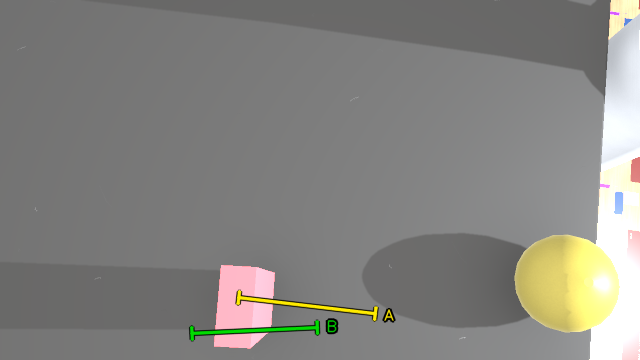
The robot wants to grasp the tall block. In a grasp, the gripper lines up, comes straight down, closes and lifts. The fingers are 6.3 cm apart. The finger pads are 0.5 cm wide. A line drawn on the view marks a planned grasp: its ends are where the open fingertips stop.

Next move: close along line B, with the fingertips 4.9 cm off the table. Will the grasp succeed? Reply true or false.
true
